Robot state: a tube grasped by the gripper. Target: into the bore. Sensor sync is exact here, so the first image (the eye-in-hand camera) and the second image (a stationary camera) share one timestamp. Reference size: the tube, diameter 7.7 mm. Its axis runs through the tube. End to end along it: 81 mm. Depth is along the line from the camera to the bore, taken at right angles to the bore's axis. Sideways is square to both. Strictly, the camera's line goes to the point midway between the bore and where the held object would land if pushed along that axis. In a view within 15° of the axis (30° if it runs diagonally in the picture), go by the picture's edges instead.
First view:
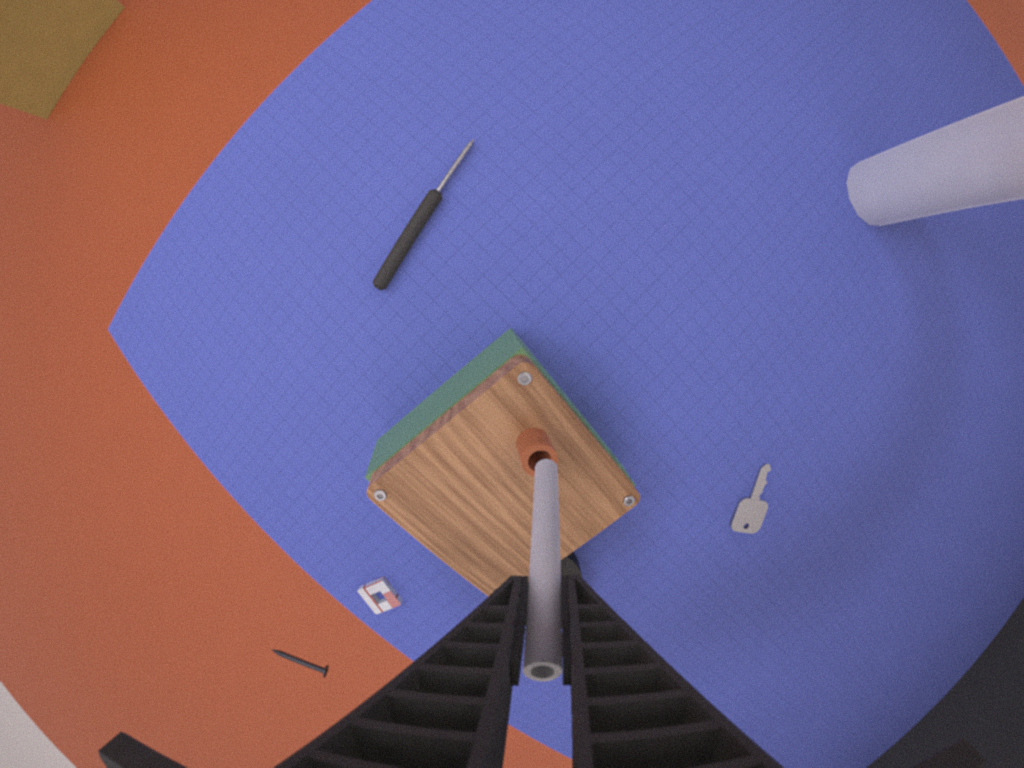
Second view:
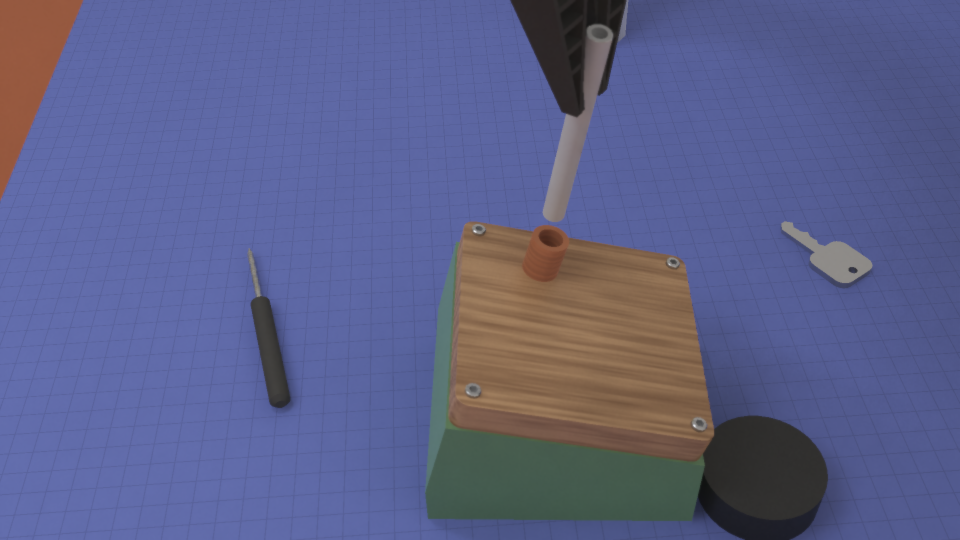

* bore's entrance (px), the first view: (539, 461)
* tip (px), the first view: (546, 468)
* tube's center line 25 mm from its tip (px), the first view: (545, 511)
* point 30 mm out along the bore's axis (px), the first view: (557, 506)
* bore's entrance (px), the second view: (550, 238)
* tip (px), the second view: (553, 213)
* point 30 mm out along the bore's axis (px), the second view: (574, 173)
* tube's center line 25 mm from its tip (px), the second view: (565, 165)
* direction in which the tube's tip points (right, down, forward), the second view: [-0.10, 0.58, 0.81]
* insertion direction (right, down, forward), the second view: [-0.21, 0.69, 0.69]
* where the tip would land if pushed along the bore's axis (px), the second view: (546, 234)
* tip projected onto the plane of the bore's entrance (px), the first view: (540, 455)
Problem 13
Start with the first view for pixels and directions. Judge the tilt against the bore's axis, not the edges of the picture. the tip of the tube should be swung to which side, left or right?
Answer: left
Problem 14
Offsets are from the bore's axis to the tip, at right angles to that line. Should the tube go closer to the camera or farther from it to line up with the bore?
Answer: Farther
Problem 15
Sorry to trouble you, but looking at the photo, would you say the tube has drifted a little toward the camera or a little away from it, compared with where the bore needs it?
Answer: toward
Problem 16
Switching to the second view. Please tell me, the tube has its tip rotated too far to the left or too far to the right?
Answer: Too far to the right.
